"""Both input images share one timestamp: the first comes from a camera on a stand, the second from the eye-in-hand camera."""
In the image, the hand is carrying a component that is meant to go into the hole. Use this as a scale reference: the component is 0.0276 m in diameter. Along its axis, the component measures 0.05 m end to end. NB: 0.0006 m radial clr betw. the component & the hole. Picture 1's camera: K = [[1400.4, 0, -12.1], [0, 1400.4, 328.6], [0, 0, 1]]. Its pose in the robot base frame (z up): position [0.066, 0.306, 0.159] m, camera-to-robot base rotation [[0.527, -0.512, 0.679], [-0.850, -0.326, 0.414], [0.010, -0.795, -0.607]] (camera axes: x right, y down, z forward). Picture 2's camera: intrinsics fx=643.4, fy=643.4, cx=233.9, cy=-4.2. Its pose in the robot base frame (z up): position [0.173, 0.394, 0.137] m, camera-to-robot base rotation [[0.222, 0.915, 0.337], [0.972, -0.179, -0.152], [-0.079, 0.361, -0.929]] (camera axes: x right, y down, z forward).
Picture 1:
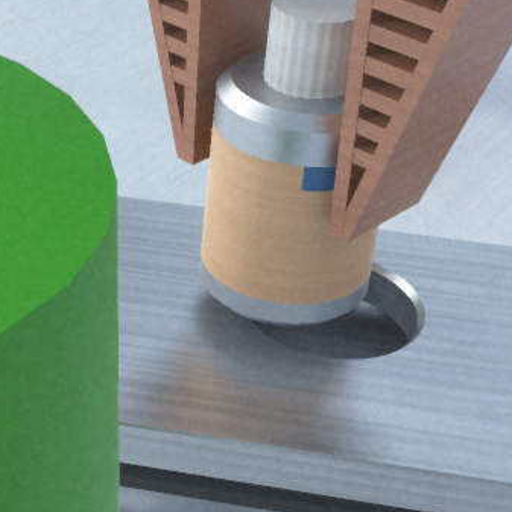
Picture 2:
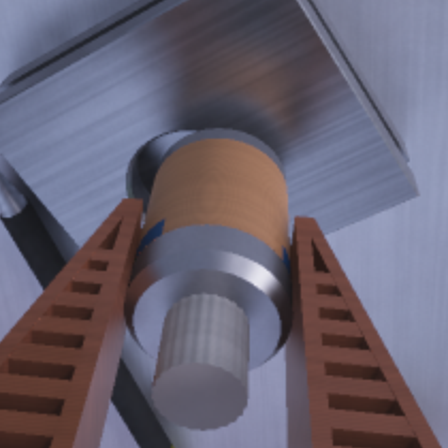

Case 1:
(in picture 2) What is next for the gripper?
Move the component 5.7 mm left and 6.4 mm farther from the camera. Then slide it straight in.
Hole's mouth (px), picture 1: [331, 302]
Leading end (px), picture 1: [281, 284]
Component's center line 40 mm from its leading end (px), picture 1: [311, 64]
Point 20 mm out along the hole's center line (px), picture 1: [351, 201]
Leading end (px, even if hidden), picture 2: [221, 178]
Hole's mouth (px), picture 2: [193, 188]
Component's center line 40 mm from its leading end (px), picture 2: [205, 338]
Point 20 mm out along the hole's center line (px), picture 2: [179, 254]
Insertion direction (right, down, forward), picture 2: [0.08, -0.36, 0.93]
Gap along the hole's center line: 2.9 mm
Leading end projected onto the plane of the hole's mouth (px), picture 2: [223, 169]
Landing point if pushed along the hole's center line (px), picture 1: [279, 299]
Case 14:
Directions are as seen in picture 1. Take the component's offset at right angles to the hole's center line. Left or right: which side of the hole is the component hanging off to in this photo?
left
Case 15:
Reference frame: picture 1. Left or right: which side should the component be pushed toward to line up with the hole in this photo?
right
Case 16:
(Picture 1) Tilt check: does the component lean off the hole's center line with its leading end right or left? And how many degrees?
Right, 2°
